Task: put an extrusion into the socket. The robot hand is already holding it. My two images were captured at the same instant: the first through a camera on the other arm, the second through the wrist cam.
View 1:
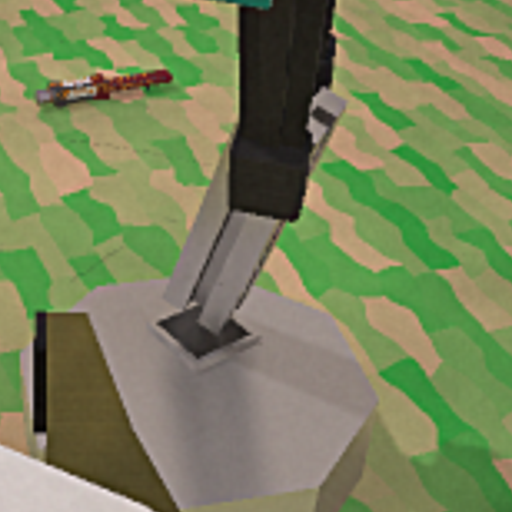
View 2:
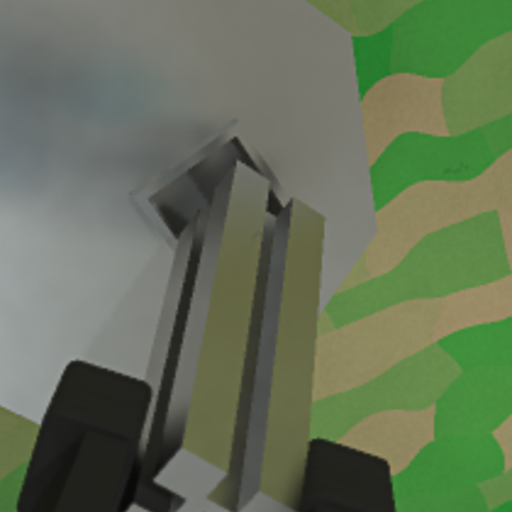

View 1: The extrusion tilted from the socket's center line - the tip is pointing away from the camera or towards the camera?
away
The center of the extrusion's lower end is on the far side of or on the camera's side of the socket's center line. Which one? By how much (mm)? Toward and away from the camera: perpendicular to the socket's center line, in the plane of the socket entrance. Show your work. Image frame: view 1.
View 1: tip at [206, 296], socket at [203, 328]
View 2: tip at [251, 226], socket at [220, 209]
Let g be the gap along the axis, d the offset away from view 1's camera, and s the offset to the right in view 1
s ≈ 0.1 mm
In view 1 it looks 7.3 mm out along the axis: 0.79 g + 0.61 d = 7.3
In view 2 it looks 2.1 mm across the axis (right is positive): 0.74 d - 0.67 s = 2.1
Solving: g = 7.0 mm, d = 2.9 mm
Answer: far side, 2.9 mm
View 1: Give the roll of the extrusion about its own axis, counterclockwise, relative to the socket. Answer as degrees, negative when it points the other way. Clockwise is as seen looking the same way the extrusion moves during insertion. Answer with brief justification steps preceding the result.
Across its tip, its midline runs from [179, 278] to [233, 314]
Matched to the socket, that would run from [188, 271] to [224, 321]
So it's rolled about 24° counterclockwise
Answer: +24
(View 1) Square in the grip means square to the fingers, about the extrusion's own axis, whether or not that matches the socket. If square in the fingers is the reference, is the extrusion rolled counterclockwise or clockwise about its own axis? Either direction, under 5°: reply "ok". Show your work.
Across its tip, its midline runs from [179, 278] to [233, 314]
Square in the fingers, that would run from [175, 284] to [237, 308]
So it's rolled about 16° clockwise
Answer: clockwise
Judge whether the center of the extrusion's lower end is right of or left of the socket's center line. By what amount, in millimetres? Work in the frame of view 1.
right, 0.1 mm
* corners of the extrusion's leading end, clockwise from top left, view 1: [195, 258], [249, 294], [217, 336], [161, 298]
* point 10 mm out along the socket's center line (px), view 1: [205, 292]
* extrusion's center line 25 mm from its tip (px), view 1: [238, 228]
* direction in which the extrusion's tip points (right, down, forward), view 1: [-0.15, 0.54, 0.83]
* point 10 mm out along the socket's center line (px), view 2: [237, 231]
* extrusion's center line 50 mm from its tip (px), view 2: [216, 447]
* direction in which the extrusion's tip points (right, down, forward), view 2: [0.05, -0.60, 0.80]
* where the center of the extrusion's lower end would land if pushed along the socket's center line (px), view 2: [240, 211]
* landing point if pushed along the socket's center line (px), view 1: [204, 320]
